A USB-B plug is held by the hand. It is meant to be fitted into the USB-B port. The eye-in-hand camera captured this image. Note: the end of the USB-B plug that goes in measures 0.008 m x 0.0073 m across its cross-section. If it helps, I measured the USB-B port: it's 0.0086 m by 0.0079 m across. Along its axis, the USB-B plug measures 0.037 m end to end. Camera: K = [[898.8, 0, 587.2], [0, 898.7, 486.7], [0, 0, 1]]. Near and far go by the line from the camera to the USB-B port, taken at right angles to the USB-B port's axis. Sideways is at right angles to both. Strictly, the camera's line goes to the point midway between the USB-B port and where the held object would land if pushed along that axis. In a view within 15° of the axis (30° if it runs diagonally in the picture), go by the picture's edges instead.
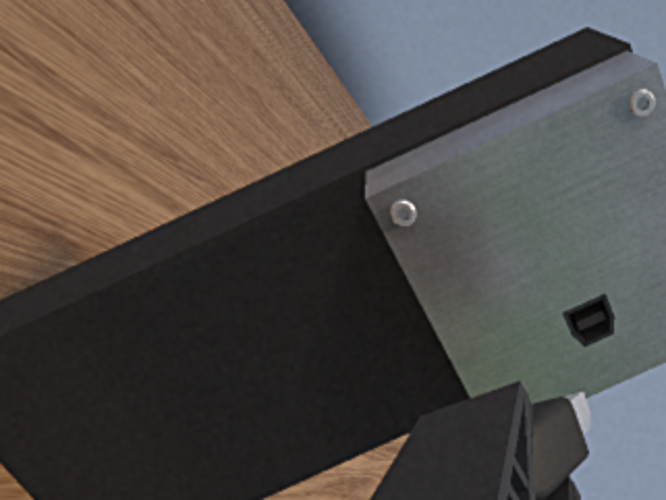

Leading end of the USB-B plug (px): x=571, y=413
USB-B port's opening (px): x=591, y=322

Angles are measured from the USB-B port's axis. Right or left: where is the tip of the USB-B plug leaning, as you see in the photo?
right

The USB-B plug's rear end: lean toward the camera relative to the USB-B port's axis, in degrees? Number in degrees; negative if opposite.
21

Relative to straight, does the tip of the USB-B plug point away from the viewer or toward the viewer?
away
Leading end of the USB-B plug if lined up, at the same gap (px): x=632, y=392
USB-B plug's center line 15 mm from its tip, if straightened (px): x=587, y=451
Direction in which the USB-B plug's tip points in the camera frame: [0.37, -0.38, 0.85]
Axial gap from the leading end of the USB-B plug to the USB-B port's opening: 38 mm
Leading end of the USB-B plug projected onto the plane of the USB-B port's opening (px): x=540, y=340
